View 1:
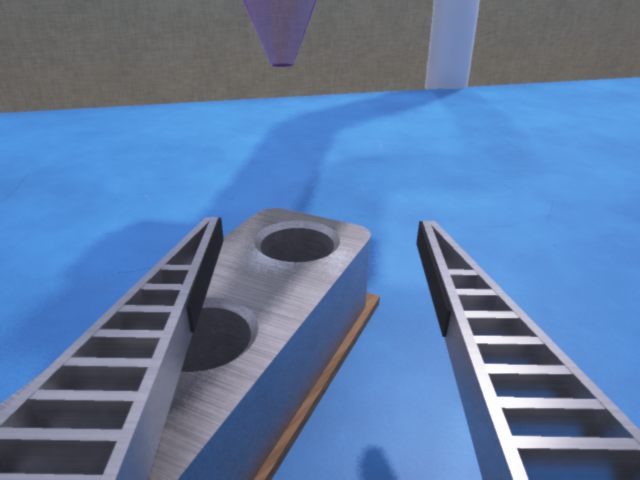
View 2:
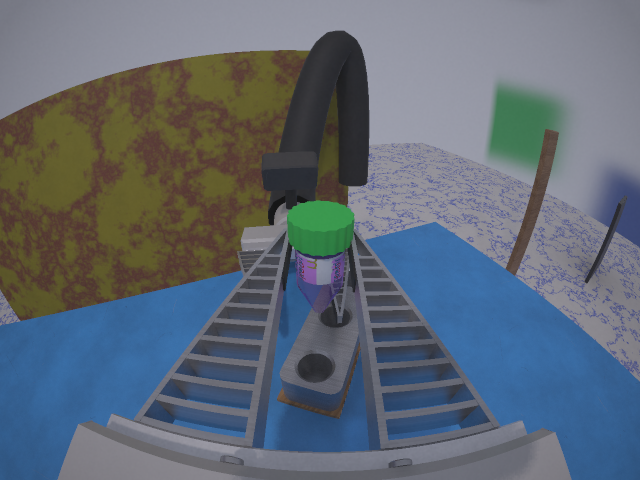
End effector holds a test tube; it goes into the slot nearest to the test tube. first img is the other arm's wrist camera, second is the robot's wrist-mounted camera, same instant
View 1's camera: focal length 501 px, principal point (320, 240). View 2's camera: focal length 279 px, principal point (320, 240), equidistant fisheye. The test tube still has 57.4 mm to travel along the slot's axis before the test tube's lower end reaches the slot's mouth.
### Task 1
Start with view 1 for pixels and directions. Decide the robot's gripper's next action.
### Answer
Shift the test tube 3.8 mm to the right and 1.0 mm away from the viewer. Then slide it straight in.
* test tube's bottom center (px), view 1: (282, 65)
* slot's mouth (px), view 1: (297, 239)
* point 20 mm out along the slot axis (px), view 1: (296, 185)
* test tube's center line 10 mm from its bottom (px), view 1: (280, 27)
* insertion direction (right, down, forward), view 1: [-0.01, 0.87, 0.48]
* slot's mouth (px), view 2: (314, 365)
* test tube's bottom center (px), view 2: (319, 309)
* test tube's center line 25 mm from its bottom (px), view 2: (319, 276)
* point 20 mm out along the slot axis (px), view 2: (314, 349)
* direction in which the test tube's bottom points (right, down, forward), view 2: [-0.01, 0.84, 0.54]
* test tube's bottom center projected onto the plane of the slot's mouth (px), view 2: (319, 363)
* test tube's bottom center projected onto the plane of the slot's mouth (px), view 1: (286, 241)

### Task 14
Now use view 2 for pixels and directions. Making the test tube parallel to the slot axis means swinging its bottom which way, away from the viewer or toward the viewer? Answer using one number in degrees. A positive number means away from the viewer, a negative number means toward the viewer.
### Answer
-1
